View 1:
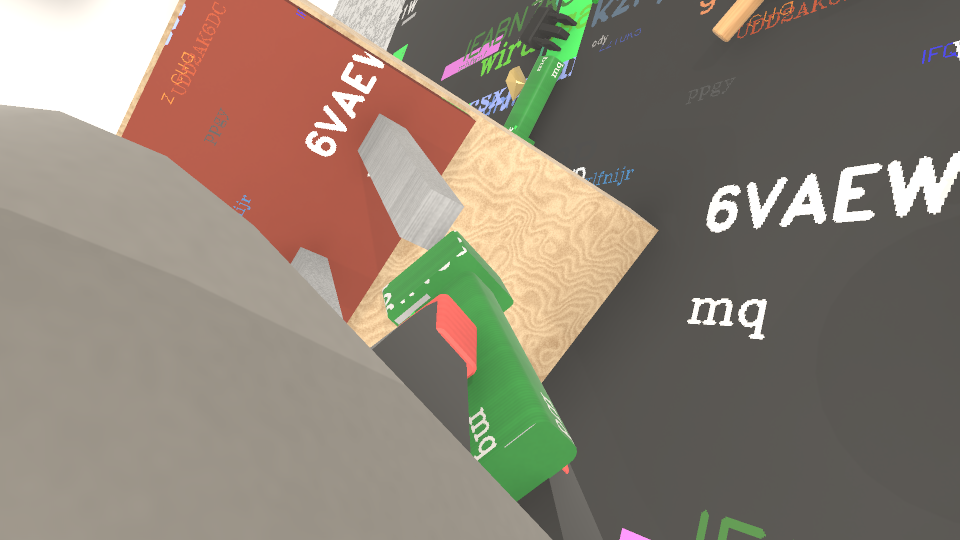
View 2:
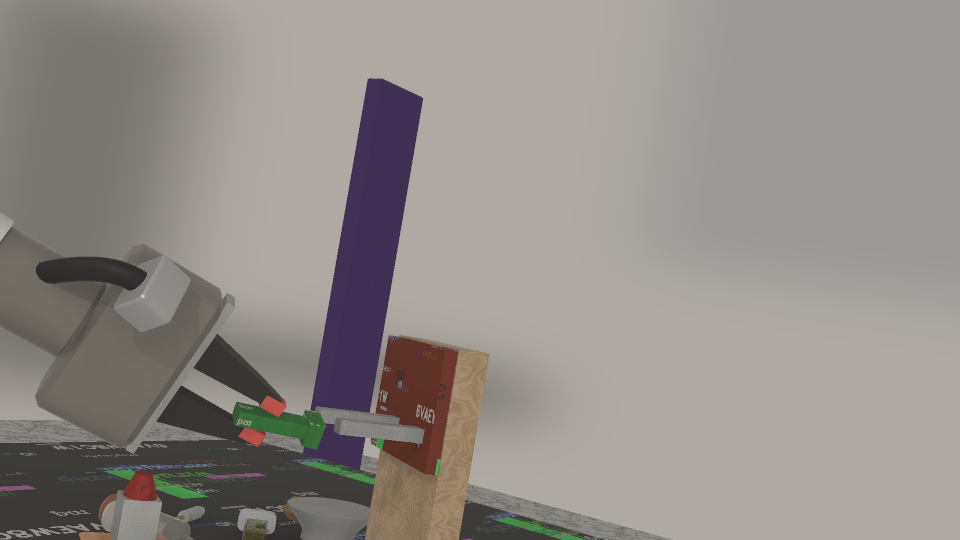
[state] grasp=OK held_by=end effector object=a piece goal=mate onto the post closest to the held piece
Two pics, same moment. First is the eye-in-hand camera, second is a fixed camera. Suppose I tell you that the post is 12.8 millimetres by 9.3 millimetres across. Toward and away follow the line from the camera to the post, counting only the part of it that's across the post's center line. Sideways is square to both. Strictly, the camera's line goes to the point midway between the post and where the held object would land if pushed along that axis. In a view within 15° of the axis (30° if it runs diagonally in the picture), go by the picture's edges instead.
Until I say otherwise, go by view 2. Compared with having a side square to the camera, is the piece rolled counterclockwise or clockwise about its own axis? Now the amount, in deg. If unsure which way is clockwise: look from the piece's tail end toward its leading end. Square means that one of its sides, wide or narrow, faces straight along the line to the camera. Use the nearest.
24 degrees clockwise

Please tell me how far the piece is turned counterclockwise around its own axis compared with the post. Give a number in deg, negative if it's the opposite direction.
-18

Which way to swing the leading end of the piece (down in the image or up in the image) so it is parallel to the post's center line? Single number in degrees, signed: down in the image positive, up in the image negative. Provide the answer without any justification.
-5

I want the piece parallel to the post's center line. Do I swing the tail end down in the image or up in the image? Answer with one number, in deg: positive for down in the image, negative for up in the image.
5

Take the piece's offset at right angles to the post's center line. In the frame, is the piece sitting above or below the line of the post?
Below

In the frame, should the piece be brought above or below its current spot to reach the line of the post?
Above

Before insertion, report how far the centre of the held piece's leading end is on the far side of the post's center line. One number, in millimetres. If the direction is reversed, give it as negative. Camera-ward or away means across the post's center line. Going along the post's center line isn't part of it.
9.9

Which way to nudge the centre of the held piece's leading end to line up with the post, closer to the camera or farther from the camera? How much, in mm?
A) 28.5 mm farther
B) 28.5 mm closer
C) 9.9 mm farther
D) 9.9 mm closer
D
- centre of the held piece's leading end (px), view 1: (442, 284)
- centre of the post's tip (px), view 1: (432, 221)
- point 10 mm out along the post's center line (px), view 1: (444, 241)
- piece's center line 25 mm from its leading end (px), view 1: (468, 349)
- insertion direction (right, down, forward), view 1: [-0.32, -0.48, 0.82]
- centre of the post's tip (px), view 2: (337, 425)
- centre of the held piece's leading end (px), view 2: (318, 430)
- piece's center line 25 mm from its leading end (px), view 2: (282, 423)
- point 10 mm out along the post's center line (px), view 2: (322, 424)
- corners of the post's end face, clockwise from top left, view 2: (336, 417), (341, 420), (339, 434), (333, 431)
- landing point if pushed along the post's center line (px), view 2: (332, 432)
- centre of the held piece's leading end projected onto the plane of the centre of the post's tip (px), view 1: (431, 264)

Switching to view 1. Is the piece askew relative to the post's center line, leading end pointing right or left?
right

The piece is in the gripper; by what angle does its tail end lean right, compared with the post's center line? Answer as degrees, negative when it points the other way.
-3

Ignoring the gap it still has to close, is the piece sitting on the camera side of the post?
No

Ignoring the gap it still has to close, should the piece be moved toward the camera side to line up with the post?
Yes
